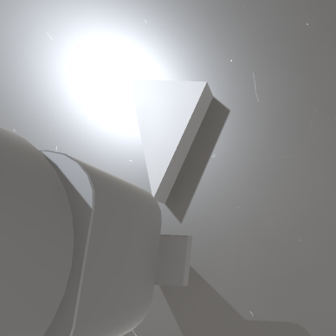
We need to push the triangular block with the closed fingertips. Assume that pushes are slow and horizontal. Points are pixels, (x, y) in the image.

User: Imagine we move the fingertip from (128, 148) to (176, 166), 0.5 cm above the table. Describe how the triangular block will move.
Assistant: It slides, and turns counterclockwise by about 35° (seen from above).
